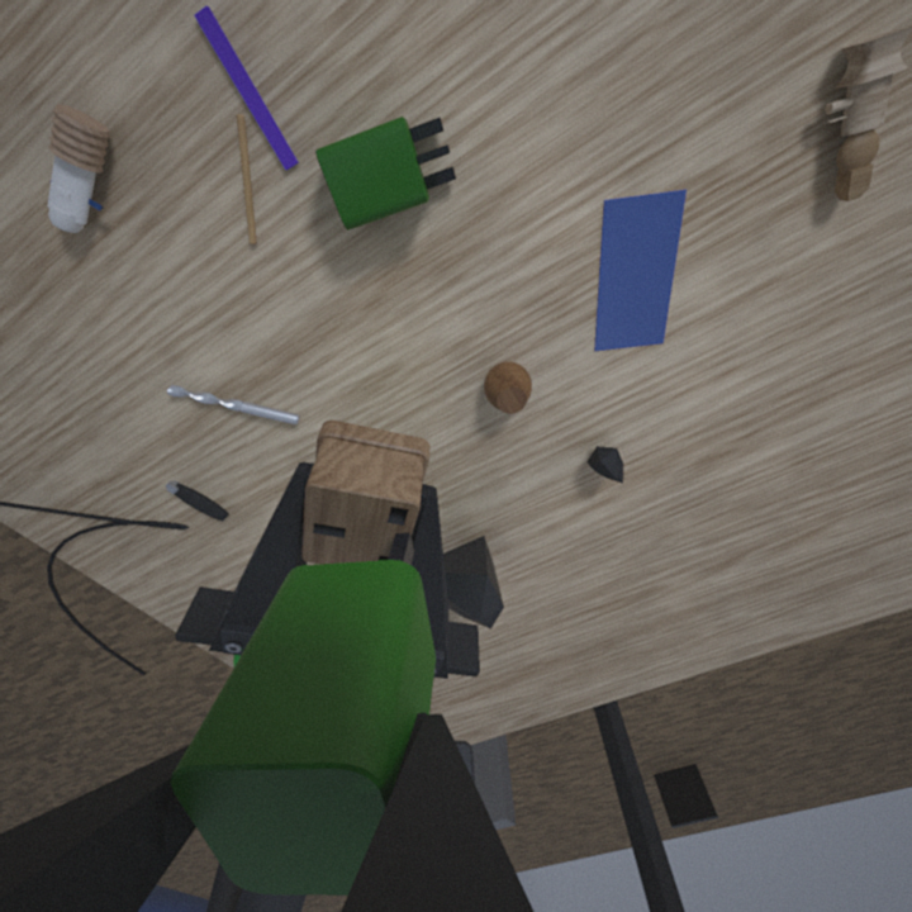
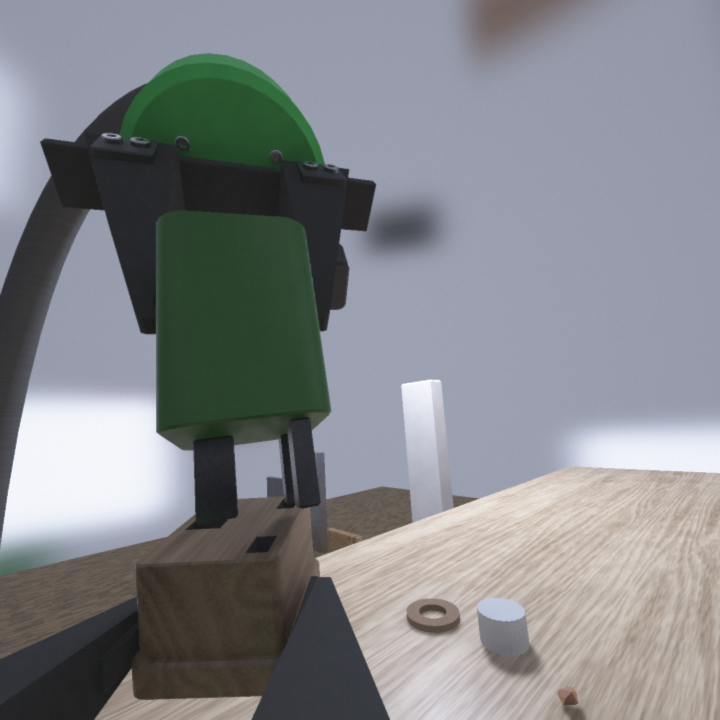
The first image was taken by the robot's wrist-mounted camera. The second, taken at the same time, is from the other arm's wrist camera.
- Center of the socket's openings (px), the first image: [357, 535]
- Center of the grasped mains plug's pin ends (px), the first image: [378, 575]
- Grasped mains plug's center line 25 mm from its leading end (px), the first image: [356, 647]
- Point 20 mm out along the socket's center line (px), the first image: [342, 601]
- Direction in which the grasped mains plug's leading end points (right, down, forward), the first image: [0.05, -0.43, 0.90]
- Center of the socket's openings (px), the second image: [237, 523]
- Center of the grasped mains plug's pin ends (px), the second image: [255, 513]
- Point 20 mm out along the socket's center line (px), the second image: [232, 439]
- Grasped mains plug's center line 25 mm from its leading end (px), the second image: [247, 399]
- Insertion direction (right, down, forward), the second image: [0.07, 1.00, -0.02]
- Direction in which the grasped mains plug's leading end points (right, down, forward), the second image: [0.17, 0.94, -0.29]
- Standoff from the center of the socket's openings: 5.6 mm
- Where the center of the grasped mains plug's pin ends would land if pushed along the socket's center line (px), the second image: [257, 540]
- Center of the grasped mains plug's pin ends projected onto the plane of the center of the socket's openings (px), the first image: [381, 558]

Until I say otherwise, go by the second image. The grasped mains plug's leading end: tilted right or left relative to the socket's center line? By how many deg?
0°

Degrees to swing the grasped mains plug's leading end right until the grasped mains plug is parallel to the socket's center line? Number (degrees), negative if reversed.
0

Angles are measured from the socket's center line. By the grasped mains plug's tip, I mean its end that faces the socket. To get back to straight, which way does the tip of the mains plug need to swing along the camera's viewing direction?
Away from the camera

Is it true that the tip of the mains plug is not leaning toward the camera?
No

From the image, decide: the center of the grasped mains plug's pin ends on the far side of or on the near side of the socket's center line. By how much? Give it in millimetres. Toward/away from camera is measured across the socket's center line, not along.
11.5 mm to the near side

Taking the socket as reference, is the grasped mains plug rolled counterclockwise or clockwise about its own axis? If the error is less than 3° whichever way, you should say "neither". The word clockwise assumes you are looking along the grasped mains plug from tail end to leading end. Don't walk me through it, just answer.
Counterclockwise

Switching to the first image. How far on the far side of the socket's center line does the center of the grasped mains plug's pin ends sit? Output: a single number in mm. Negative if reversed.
9.3

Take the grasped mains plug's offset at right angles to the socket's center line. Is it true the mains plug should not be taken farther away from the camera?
Yes

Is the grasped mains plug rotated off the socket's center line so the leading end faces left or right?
Right

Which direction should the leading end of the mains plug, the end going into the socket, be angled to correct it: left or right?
left
